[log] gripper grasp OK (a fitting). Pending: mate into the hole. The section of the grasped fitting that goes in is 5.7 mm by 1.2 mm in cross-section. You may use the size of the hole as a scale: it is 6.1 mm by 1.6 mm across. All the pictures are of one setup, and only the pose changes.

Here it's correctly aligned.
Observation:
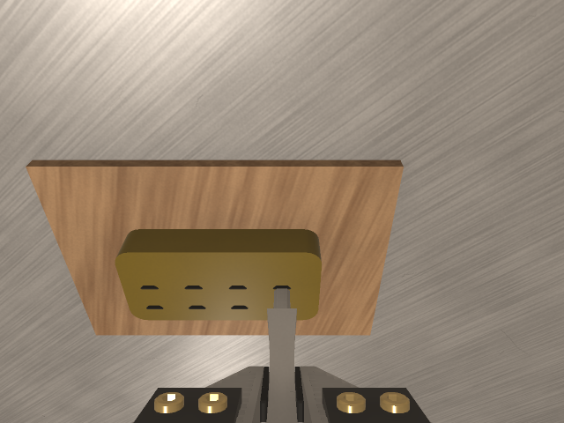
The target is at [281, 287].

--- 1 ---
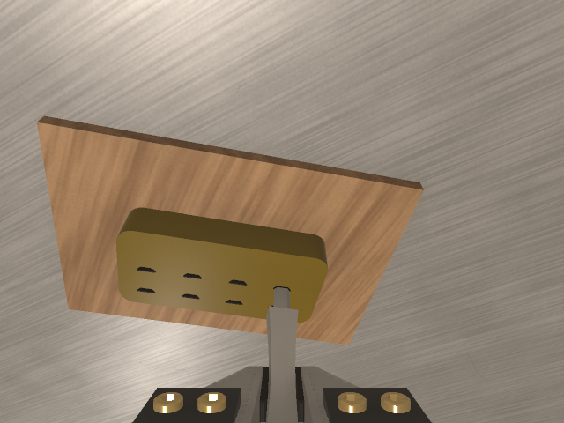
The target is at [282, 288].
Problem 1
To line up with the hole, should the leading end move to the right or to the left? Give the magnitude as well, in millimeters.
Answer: 0 mm
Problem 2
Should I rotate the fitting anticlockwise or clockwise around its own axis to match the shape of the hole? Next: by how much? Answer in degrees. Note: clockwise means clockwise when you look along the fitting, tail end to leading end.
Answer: 0°
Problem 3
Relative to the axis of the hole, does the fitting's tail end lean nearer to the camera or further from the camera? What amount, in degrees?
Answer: 0°
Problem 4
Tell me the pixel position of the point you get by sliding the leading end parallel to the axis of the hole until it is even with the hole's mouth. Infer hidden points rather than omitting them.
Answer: [282, 288]

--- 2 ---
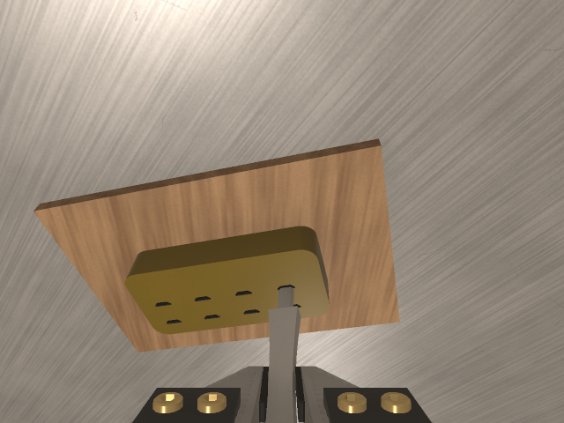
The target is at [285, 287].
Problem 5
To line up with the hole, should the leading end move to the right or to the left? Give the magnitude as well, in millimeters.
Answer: 0 mm
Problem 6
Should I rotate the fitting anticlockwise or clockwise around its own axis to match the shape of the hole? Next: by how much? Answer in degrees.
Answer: 0°
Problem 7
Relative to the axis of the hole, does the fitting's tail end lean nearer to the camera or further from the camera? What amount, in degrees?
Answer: 0°
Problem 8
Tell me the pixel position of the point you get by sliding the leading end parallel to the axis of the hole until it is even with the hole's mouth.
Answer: [285, 287]

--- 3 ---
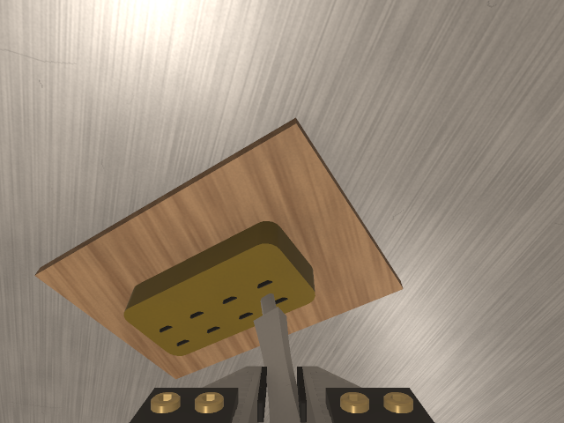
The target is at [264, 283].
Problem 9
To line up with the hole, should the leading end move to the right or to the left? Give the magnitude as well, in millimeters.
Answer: Left, 1 mm
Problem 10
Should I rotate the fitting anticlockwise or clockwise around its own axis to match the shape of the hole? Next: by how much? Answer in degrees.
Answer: Anticlockwise, 1°
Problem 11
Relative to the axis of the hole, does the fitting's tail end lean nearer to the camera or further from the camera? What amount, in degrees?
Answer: Nearer, 6°
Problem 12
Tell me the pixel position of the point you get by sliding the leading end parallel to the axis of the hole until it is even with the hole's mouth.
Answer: [266, 289]

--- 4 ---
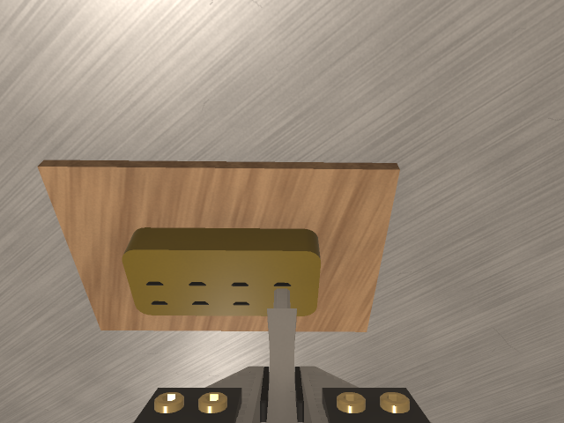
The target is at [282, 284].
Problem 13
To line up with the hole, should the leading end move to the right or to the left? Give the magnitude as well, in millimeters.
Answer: 0 mm
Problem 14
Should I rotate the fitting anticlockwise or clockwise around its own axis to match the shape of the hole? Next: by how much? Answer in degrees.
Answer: Clockwise, 1°
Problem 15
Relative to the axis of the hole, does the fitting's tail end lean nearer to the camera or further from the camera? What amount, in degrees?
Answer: 0°
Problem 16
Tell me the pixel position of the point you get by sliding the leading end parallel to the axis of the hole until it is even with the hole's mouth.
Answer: [281, 278]

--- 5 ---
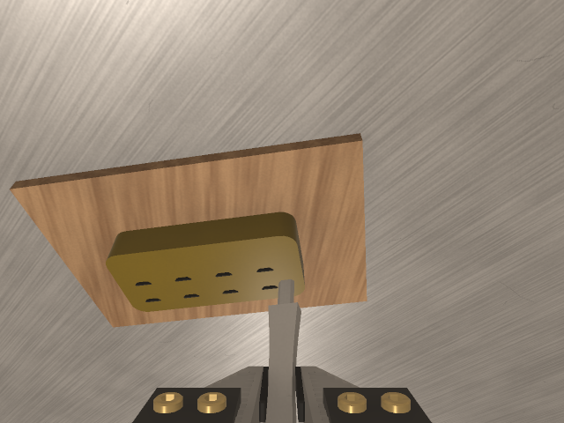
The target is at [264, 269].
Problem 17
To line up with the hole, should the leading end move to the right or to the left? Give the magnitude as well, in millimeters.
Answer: Left, 8 mm
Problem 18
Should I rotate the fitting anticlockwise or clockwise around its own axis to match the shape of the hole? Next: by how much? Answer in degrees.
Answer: Clockwise, 6°
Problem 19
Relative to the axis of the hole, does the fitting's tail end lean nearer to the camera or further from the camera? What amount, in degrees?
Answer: Further, 4°
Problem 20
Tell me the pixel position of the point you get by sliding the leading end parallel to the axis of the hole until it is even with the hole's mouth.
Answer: [285, 259]

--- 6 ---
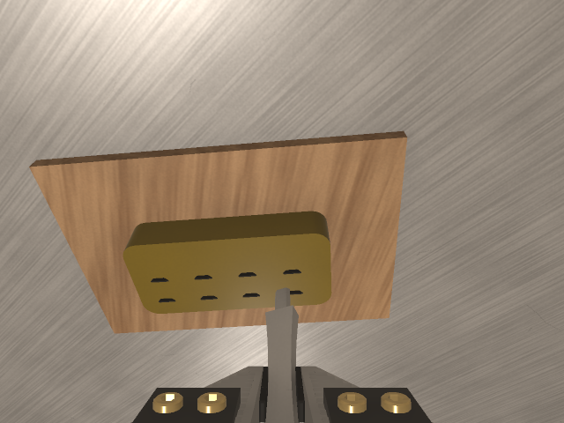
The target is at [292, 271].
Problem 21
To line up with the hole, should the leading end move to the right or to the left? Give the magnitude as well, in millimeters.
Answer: Right, 4 mm
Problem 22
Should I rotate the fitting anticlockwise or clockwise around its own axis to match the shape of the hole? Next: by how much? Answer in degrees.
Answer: Clockwise, 16°
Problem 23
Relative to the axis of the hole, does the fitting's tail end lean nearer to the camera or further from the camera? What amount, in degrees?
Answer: 0°
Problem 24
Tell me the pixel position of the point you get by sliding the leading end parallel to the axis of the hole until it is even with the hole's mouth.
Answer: [282, 284]
